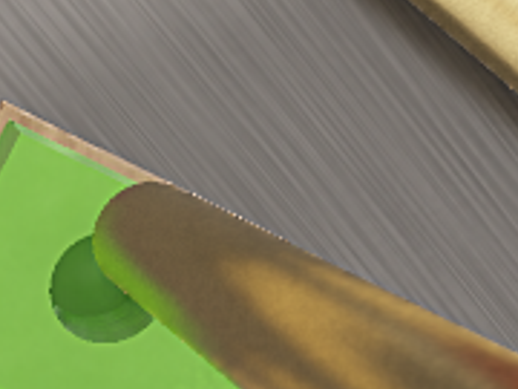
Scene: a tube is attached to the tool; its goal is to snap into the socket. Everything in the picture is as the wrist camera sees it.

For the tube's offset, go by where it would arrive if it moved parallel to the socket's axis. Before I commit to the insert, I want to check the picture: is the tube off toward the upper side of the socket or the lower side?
It's off toward the upper side in the picture.
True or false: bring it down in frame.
True
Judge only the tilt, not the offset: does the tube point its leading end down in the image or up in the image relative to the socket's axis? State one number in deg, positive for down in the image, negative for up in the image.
1
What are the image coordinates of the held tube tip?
(147, 237)
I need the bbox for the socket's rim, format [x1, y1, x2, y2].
[49, 230, 166, 343]
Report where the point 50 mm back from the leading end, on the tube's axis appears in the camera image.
(262, 312)
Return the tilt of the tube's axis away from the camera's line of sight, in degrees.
22°
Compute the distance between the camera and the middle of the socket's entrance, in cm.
24.6 cm
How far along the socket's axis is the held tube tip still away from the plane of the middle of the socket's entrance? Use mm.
30.8 mm
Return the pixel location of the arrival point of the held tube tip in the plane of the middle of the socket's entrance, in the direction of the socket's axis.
(113, 202)
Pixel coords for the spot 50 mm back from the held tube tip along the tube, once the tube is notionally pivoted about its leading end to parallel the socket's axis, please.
(229, 319)
